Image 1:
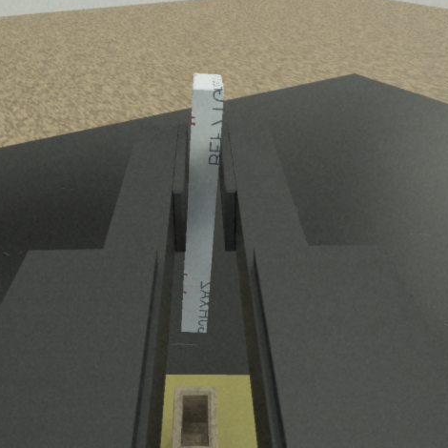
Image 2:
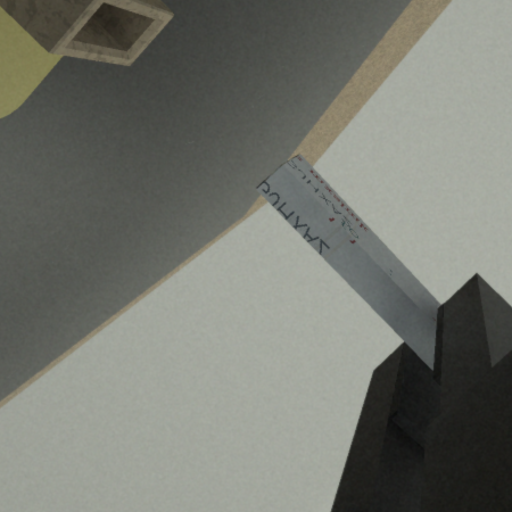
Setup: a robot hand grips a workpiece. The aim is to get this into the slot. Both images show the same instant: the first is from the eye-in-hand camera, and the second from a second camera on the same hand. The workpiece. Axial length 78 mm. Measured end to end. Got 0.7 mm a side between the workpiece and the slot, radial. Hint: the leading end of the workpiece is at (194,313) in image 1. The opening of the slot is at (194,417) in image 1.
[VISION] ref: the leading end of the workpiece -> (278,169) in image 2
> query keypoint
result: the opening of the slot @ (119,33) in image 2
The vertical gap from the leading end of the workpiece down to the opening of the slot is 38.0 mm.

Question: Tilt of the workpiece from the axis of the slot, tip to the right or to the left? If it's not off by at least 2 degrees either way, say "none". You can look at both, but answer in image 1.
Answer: Left

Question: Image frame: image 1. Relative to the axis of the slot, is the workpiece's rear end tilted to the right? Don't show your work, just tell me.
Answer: Yes

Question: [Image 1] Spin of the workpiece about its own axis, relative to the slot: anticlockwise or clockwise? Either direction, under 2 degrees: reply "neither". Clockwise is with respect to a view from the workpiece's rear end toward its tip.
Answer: neither

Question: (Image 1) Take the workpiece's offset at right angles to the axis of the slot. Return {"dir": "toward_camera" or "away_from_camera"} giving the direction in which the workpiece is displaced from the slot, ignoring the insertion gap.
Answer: {"dir": "away_from_camera"}

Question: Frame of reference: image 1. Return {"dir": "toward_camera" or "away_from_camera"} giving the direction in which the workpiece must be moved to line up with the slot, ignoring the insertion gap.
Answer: {"dir": "toward_camera"}

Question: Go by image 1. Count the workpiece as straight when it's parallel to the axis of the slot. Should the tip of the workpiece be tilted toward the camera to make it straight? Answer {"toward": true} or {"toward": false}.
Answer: {"toward": false}
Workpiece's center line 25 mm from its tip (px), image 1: (197,248)
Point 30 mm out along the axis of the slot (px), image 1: (195,355)
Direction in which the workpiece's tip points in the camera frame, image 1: [-0.05, 0.92, 0.39]
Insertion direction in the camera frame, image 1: [0.00, 0.89, 0.46]
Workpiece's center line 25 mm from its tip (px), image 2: (356,251)
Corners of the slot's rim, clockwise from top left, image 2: (104,6), (159,23), (131,55), (72,44)
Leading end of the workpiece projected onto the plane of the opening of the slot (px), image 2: (147,38)
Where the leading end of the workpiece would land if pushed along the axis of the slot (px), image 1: (194,392)
